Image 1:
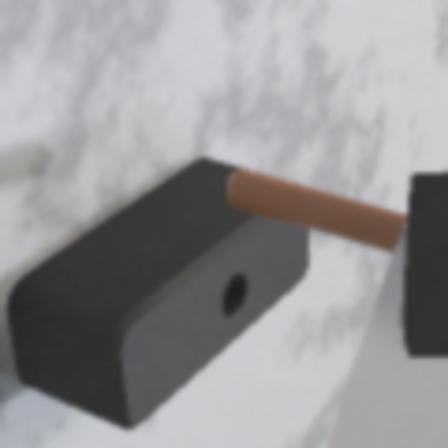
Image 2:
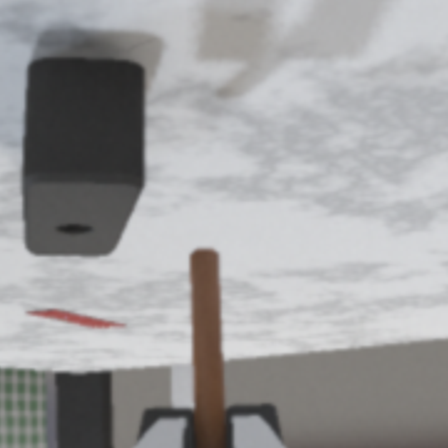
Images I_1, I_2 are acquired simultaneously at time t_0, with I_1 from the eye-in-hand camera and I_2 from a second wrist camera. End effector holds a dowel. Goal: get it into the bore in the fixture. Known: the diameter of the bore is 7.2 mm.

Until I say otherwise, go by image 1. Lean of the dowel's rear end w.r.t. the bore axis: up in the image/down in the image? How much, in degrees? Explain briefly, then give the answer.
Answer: Tip at (234, 185)
20 mm back along its center line: (357, 221)
If it were straight, that would be at (357, 221)
The difference has a component of 0.0 px up in the image
At about 7.41 px/mm, that's 0.0 / 7.41 = 0.0 mm
Its rear end leans asin(0.0 / 20) = 0° that way
=> 0°

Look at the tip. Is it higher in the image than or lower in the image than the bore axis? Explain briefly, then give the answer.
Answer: Tip at (234, 185), bore at (235, 295)
Gap along the axis ≈ 5.1 mm
Pushed straight in, it lands at (206, 177)
Its miss has a component of 103.4 px up in the image
Scale that way ≈ 6.62 px/mm
Offset = 103.4 / 6.62 = 15.6 mm
=> Higher

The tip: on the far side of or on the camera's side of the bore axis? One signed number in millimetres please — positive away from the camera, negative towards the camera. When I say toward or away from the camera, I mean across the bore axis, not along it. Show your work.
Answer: Image 1: tip at (234, 185), bore at (235, 295)
Image 2: tip at (204, 249), bore at (74, 229)
Let g be the gap along the axis, d the offset away from image 1's camera, and s the offset downward in image 1
s ≈ -15.6 mm
In image 1 it looks -5.1 mm out along the axis: 0.88 g + 0.48 d + 0.02 s = -5.1
In image 2 it looks 24.0 mm across the axis (right is positive): -0.62 d - 0.79 s = 24.0
Solving: g = 4.8 mm, d = -18.8 mm
=> -18.8
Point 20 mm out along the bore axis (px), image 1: (345, 332)
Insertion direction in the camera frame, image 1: [-0.91, -0.26, 0.33]
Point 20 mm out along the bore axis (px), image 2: (74, 334)
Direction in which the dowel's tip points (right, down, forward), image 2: [-0.04, -0.99, 0.15]
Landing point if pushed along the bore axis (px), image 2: (203, 223)
